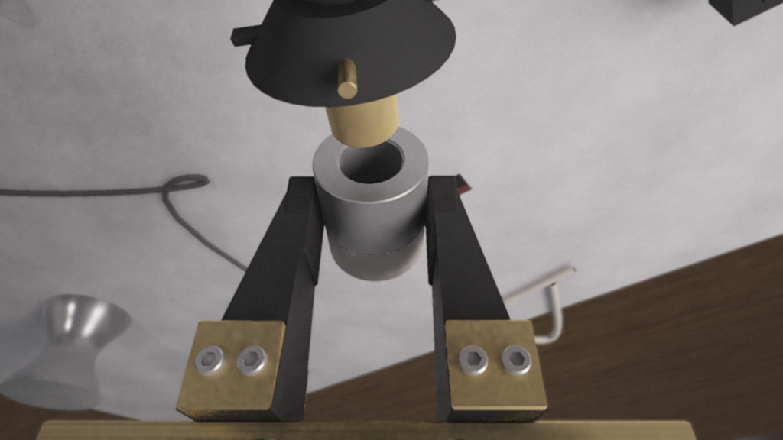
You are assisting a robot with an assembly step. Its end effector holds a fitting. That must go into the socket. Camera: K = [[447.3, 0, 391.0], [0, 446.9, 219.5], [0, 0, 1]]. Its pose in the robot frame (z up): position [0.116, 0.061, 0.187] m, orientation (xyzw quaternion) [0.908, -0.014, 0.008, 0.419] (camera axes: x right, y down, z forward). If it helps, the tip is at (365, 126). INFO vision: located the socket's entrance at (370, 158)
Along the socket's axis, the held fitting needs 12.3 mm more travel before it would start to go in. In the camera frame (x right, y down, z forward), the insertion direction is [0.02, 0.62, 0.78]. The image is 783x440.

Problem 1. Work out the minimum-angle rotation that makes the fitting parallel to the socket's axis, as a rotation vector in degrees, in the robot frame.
[1, 0, -5]
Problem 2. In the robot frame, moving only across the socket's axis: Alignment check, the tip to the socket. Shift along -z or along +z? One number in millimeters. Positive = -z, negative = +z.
2.0
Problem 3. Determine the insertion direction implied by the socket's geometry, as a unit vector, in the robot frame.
[0.00, -1.00, -0.03]
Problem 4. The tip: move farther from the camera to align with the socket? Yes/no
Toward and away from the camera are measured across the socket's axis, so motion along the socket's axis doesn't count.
yes
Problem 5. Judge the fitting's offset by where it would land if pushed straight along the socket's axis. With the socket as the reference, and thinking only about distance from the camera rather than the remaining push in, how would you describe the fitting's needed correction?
Further from the camera
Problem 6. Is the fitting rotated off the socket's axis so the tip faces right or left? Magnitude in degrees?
right, 5°
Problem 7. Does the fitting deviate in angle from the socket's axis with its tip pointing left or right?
right
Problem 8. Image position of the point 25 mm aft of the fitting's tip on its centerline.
(345, 20)
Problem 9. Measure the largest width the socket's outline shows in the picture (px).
64 px
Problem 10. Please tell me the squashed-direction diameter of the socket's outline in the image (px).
44 px
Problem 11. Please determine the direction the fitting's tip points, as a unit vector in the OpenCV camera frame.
[0.11, 0.63, 0.77]
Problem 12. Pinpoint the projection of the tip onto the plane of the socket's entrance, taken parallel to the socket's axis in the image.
(368, 164)
